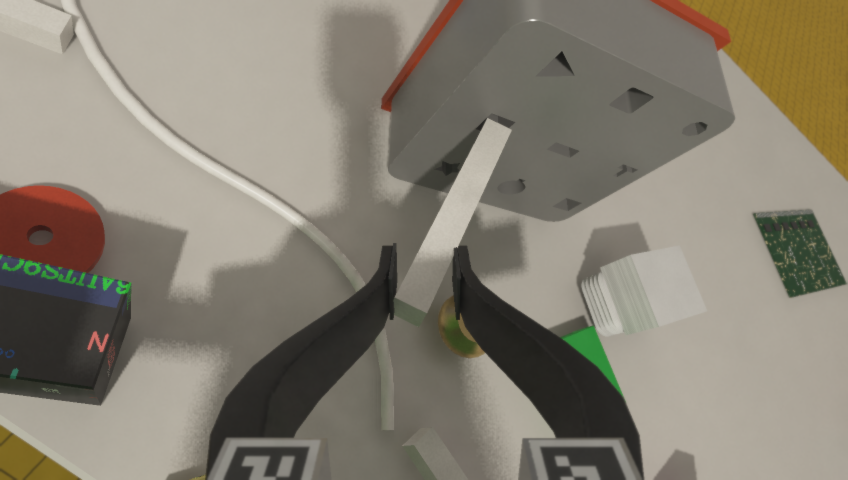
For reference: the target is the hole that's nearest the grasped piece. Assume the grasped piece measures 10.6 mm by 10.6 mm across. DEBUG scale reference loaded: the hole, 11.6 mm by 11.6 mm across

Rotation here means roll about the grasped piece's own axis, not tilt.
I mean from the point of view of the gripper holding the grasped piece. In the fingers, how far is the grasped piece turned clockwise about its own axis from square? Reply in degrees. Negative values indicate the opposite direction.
15
